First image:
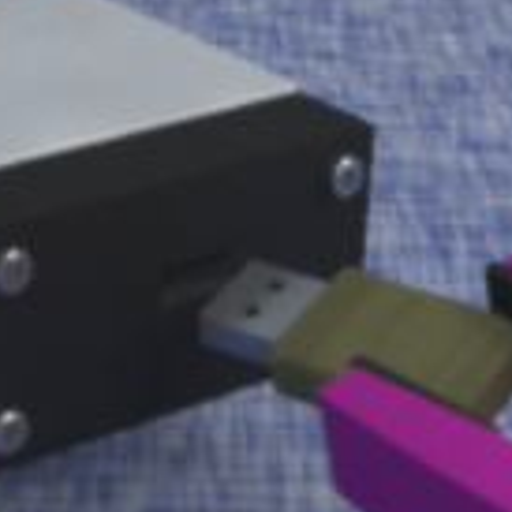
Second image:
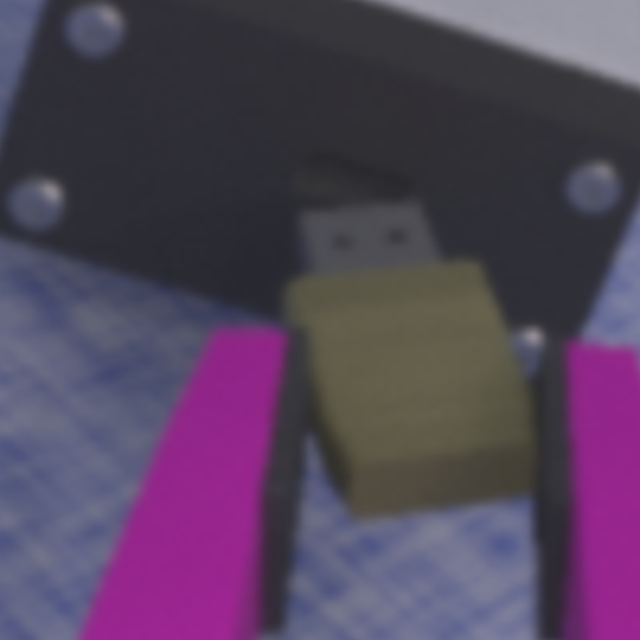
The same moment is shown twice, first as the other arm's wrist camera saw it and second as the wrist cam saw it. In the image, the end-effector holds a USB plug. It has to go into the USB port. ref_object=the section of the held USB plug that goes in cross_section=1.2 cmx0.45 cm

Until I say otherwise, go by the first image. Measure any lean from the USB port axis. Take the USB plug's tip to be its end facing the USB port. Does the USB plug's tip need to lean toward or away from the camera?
It needs to lean away from the camera.
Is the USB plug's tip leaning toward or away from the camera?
It's leaning toward the camera.
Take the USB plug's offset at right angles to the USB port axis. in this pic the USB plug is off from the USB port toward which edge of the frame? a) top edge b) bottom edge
b
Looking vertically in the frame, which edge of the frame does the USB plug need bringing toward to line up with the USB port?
The top edge
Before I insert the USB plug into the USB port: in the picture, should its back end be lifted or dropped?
Dropped
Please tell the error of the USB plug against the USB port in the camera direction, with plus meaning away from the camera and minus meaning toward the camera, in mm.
+1.8 mm
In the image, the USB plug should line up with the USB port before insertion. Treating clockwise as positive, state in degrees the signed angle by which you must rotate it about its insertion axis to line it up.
+16.9°
